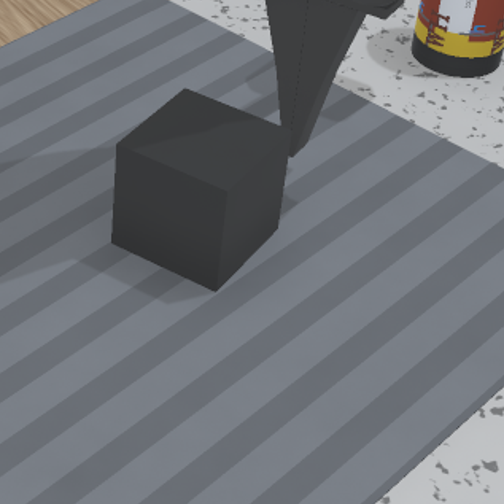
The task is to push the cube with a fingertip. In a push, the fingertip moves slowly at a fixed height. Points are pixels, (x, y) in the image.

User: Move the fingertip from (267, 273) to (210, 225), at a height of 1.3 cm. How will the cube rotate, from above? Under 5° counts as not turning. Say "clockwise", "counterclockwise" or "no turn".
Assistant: no turn
